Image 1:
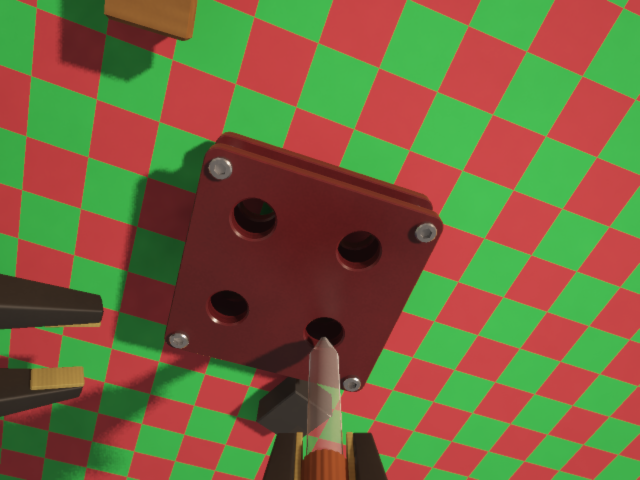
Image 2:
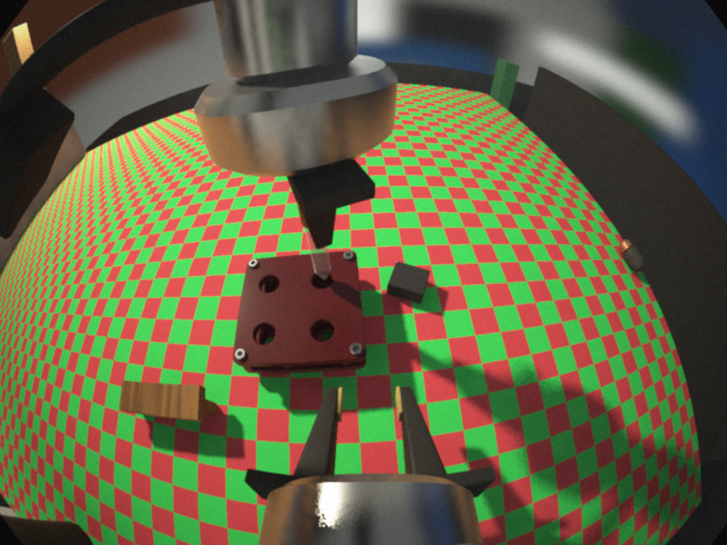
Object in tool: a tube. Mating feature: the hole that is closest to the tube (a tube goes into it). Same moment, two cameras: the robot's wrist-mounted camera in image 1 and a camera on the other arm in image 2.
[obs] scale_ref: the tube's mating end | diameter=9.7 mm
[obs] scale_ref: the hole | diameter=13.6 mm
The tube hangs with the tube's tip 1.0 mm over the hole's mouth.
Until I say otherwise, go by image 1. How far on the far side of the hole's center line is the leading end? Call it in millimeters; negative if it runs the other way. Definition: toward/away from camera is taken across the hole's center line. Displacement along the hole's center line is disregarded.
1.7

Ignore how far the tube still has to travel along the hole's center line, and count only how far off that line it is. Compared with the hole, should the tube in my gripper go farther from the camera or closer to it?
It should go closer to the camera.

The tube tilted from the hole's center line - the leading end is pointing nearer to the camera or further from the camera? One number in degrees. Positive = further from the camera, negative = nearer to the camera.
0.0

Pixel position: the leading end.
(323, 339)

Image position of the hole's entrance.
(323, 334)

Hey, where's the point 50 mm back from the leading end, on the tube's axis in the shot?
(324, 469)

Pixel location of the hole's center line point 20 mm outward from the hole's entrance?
(324, 375)

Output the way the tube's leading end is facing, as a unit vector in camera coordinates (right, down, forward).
[0.00, -0.45, 0.89]

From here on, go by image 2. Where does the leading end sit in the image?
(324, 277)

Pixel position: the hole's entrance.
(322, 279)

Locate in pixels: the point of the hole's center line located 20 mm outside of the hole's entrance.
(317, 259)

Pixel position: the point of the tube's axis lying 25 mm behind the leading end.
(319, 251)

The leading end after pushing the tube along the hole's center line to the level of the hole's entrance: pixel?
(324, 278)

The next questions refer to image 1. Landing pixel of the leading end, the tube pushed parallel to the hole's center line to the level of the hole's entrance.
(323, 338)

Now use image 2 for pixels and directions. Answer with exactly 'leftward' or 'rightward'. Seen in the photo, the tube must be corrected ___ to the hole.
leftward

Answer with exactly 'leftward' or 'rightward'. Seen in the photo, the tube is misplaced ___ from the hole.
rightward
